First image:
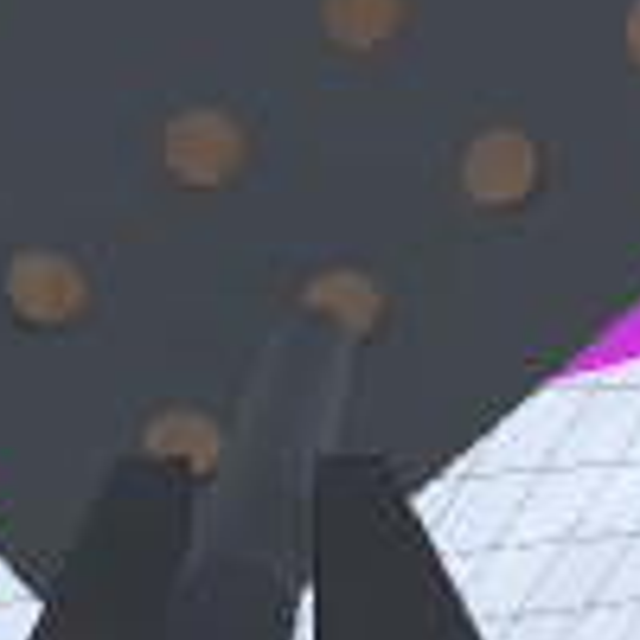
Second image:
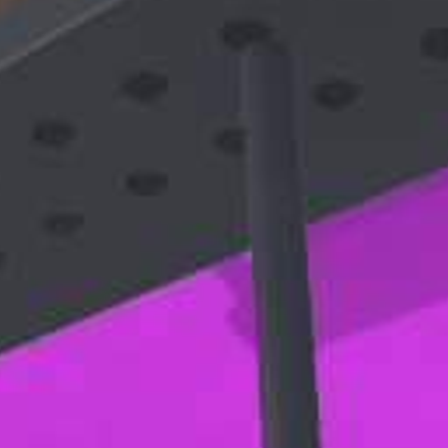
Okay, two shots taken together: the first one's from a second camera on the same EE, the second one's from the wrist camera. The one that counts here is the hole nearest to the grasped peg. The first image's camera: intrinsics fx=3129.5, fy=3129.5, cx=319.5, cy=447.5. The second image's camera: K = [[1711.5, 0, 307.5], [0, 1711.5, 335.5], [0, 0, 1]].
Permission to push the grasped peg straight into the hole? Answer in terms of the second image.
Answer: No. Swing the grasped peg's tail end 3° left, pivoting on its tip. Shift the grasped peg 1.8 mm left and 1.5 mm farther from the camera. Then guide it straight in.
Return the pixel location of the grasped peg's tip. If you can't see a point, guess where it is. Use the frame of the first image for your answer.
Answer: [312, 343]
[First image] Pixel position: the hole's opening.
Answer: [342, 312]
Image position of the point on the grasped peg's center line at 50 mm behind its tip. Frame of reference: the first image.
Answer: [264, 507]
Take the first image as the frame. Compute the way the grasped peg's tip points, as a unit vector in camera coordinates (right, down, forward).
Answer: [0.04, -0.17, 0.98]
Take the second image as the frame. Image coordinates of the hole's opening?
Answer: [246, 35]
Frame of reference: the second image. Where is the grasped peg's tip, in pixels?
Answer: [267, 55]
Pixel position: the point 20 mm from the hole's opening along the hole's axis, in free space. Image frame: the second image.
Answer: [242, 231]
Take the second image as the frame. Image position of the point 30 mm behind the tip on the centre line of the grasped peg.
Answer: [286, 361]
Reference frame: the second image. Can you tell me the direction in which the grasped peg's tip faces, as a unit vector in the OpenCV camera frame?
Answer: [-0.06, -0.89, 0.45]
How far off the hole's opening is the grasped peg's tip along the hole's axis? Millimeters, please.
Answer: 3.2 mm
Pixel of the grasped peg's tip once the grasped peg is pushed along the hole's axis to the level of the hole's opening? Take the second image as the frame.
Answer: [267, 25]
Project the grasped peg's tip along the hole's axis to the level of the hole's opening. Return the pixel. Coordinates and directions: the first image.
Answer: [311, 336]
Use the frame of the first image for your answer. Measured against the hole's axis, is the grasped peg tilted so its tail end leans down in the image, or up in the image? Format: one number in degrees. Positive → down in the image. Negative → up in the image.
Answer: +1
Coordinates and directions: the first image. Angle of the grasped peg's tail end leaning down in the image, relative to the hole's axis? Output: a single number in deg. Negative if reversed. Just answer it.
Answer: +1
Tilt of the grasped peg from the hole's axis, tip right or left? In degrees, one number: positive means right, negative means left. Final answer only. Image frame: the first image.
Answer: +4
